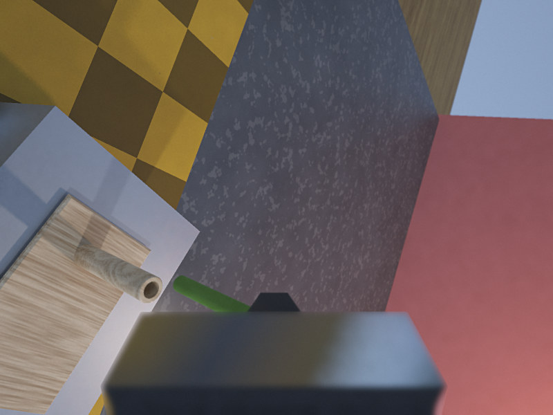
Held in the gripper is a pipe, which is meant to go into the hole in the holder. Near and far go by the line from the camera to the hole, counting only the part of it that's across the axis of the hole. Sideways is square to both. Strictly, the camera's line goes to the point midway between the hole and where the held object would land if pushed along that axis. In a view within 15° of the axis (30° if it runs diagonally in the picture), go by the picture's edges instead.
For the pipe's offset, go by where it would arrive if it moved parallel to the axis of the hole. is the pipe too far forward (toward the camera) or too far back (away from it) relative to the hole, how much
too far back, 6 mm
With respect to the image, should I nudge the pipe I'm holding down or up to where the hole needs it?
down
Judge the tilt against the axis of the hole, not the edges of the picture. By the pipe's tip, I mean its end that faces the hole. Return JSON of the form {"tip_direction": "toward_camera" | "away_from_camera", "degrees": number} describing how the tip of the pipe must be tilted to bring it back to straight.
{"tip_direction": "toward_camera", "degrees": 3}
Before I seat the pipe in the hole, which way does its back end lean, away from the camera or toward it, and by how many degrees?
Toward the camera, by 3 degrees.
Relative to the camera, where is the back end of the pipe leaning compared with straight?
Toward the camera
